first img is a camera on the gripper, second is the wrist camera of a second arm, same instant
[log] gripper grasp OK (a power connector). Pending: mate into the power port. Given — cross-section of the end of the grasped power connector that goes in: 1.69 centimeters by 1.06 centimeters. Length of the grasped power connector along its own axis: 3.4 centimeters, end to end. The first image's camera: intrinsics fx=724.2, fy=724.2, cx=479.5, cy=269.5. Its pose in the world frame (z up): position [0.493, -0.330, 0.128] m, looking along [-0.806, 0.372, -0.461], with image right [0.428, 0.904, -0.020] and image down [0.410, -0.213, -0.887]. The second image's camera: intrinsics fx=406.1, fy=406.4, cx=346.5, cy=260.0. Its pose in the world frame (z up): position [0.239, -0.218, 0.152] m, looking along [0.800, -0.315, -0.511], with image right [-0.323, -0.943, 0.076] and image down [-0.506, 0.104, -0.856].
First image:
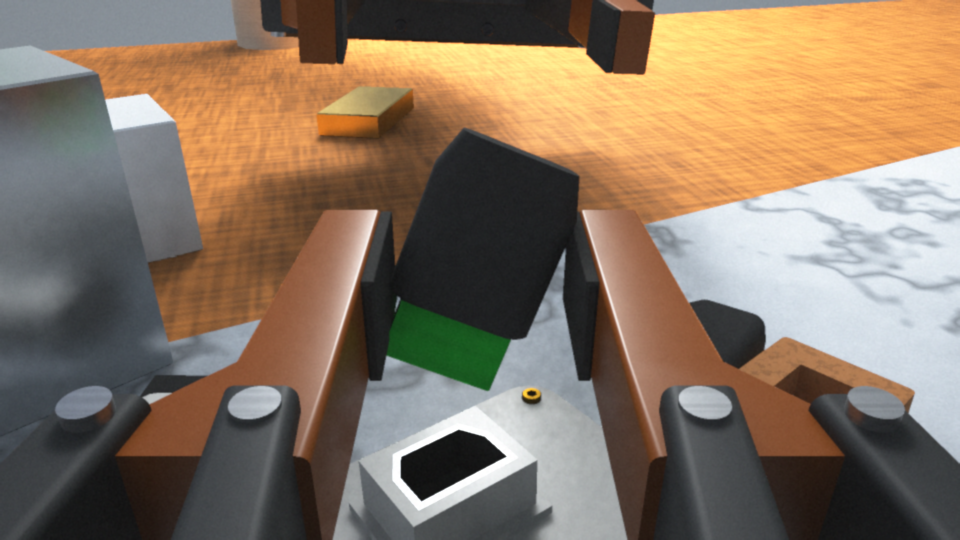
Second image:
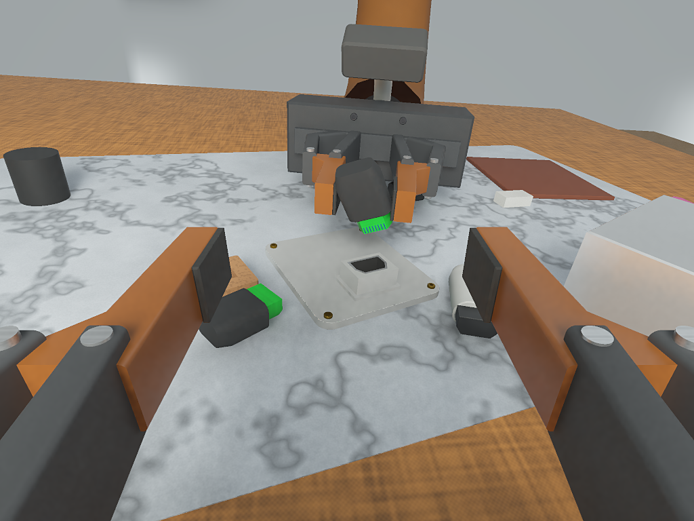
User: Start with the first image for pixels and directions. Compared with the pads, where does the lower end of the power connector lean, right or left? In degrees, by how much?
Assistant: left, 22 degrees
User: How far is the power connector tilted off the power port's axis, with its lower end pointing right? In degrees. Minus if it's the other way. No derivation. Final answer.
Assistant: -24
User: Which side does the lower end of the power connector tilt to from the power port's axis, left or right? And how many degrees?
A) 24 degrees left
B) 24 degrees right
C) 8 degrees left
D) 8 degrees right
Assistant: A
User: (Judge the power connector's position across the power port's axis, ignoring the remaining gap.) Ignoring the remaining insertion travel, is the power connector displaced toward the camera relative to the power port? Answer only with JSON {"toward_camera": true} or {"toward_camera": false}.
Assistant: {"toward_camera": true}
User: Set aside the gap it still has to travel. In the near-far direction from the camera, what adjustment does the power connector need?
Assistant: Move it farther from the camera.
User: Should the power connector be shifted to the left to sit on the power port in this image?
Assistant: No
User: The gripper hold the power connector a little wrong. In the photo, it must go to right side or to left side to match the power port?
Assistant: Right side
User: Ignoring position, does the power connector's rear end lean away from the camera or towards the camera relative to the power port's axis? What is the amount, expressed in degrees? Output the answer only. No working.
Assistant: away, 12 degrees
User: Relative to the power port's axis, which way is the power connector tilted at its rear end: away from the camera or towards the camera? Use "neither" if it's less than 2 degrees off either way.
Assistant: away
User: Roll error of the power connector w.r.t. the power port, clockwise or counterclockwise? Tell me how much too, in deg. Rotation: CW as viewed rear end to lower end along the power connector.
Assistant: clockwise, 36 degrees
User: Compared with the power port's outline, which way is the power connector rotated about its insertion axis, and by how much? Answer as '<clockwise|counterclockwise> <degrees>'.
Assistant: clockwise 36
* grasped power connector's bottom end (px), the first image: (435, 360)
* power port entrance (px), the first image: (447, 460)
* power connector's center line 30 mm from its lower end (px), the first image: (509, 178)
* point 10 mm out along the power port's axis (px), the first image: (445, 413)
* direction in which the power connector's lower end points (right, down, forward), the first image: [-0.37, 0.90, 0.22]
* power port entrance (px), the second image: (369, 264)
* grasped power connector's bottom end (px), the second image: (376, 225)
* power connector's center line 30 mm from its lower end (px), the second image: (356, 175)
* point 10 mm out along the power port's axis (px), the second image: (371, 248)
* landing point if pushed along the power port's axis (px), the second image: (371, 262)
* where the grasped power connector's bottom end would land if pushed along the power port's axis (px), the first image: (442, 469)
